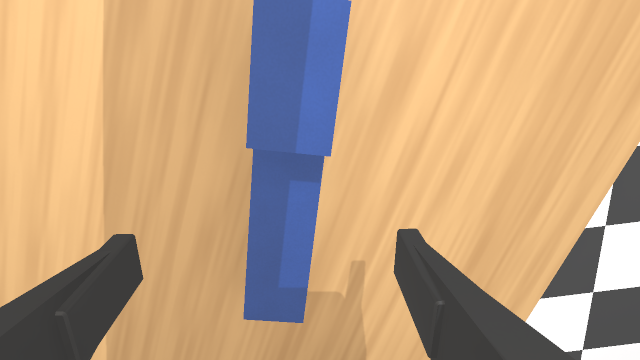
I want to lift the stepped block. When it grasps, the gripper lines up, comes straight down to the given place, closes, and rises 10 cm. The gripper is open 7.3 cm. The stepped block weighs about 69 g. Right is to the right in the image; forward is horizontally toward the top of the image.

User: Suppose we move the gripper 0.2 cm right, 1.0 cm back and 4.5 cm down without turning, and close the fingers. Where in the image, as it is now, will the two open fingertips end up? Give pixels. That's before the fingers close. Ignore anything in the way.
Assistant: (194, 217) and (371, 214)

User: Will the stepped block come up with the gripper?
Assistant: Yes.
